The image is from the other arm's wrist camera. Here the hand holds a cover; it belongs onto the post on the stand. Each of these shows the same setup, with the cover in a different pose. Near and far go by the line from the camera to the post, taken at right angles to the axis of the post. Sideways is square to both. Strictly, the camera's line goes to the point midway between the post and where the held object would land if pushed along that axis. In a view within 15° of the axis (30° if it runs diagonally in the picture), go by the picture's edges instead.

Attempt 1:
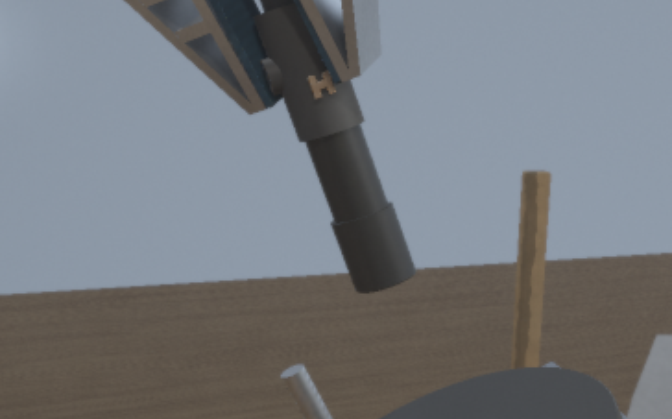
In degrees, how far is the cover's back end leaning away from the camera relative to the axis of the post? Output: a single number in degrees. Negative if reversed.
+4.6

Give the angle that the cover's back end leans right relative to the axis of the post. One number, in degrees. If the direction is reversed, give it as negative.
+6.2

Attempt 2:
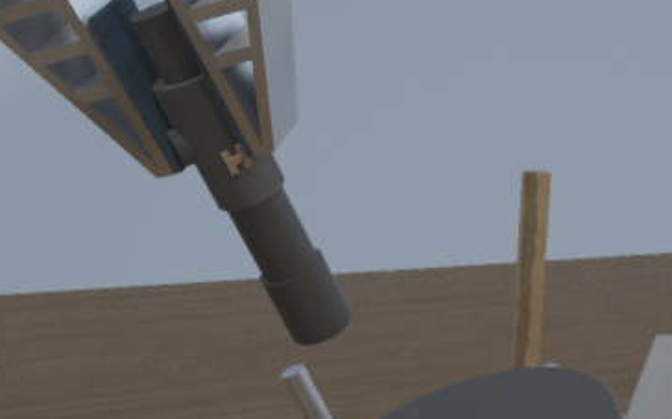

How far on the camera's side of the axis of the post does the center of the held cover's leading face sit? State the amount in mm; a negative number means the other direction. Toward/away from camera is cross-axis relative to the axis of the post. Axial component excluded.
+6.6

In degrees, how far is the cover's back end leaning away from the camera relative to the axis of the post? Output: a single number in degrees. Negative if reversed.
-9.6

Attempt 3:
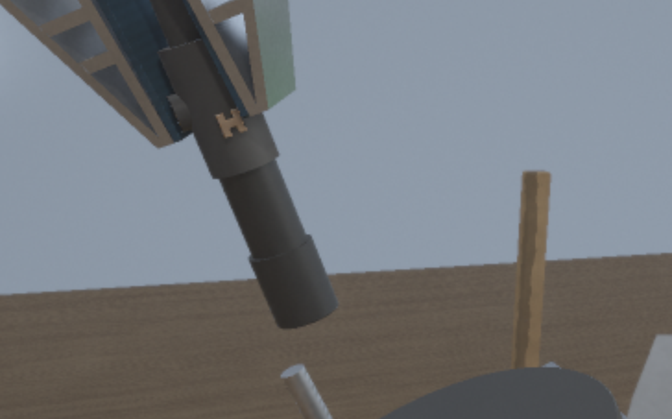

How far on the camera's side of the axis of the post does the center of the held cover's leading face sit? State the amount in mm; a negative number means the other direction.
+6.6

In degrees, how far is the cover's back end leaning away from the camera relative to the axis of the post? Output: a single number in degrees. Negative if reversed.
+0.6

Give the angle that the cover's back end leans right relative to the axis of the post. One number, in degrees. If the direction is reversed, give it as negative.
+4.9

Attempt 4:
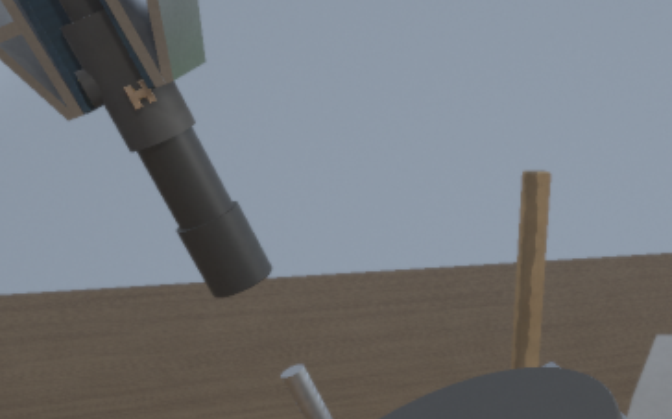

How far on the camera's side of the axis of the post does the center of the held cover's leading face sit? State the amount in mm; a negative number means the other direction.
0.0

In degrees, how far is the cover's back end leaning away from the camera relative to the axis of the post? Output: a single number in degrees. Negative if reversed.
0.0

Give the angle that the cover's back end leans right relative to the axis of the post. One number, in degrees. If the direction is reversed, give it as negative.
0.0

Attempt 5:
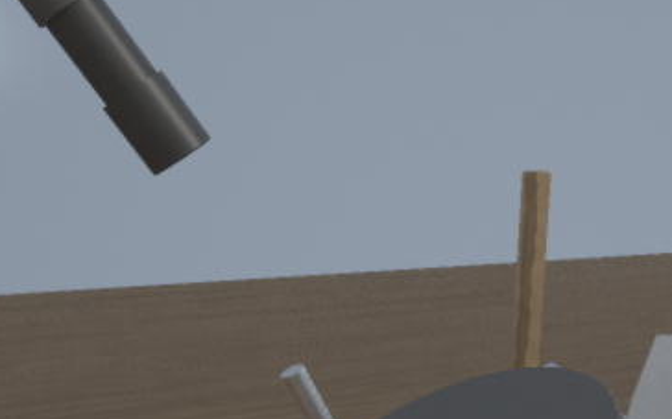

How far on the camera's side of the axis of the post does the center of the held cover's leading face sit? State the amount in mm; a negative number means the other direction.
-1.6

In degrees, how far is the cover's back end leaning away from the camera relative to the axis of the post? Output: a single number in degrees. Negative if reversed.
+5.3

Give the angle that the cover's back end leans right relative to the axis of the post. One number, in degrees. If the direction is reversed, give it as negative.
-8.6

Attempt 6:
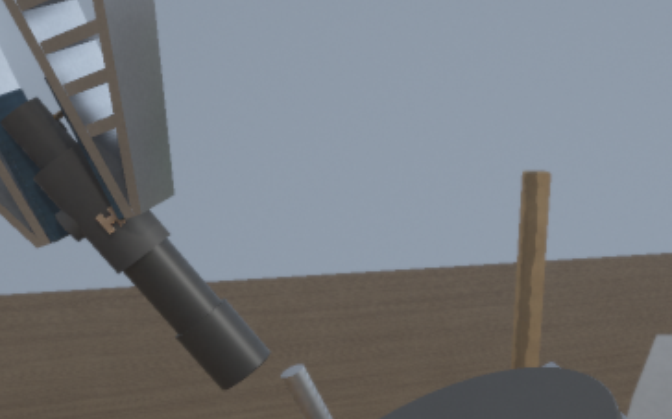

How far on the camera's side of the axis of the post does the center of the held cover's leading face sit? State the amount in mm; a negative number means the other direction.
-7.5

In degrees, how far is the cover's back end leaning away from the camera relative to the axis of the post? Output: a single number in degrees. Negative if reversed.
+10.2

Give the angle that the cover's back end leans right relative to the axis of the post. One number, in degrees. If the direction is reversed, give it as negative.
-11.3

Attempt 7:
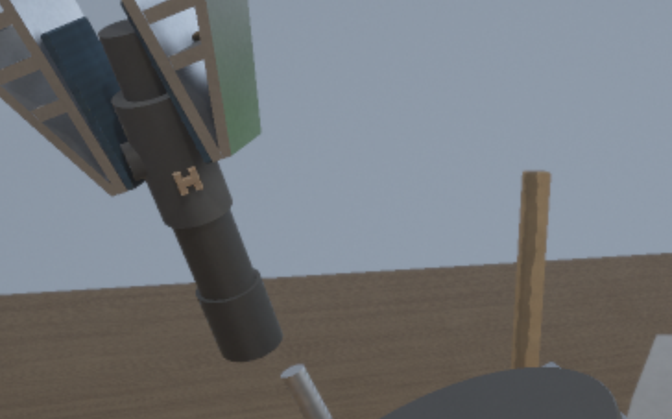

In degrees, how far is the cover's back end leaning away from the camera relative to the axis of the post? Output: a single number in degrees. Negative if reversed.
-14.2

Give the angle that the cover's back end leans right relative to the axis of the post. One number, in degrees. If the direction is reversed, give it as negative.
+6.3

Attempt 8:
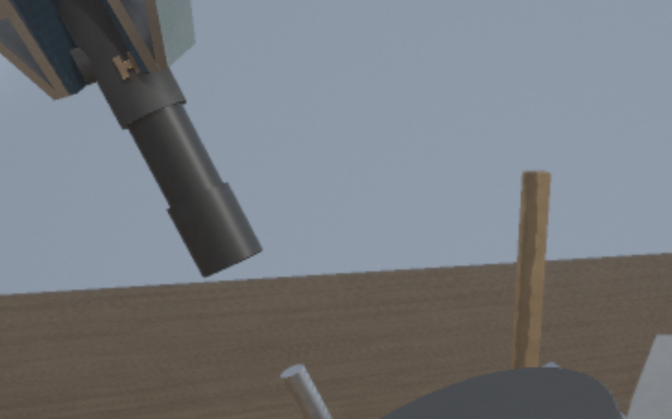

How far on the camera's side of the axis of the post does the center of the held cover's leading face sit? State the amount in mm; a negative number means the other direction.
0.0

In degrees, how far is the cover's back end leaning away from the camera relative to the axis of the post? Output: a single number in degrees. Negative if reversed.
+11.7
